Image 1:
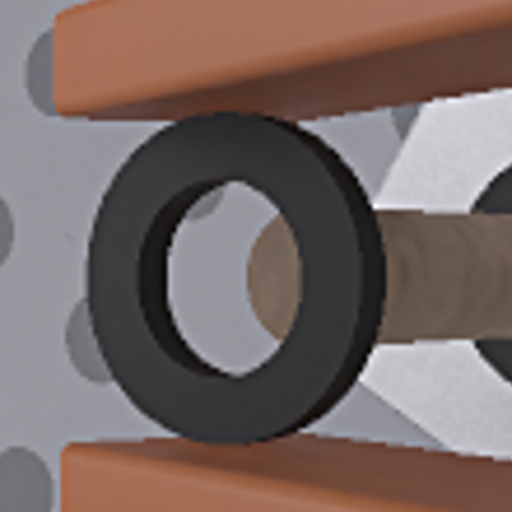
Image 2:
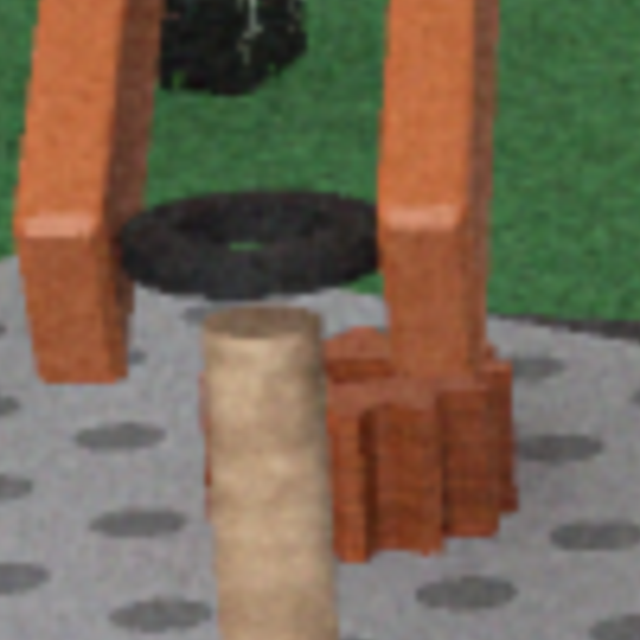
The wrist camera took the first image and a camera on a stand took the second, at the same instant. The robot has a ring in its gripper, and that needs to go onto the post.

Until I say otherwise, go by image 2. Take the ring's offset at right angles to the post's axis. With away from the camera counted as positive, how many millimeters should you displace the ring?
2 mm
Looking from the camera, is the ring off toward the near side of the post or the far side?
Near side
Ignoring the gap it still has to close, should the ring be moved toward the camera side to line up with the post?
No
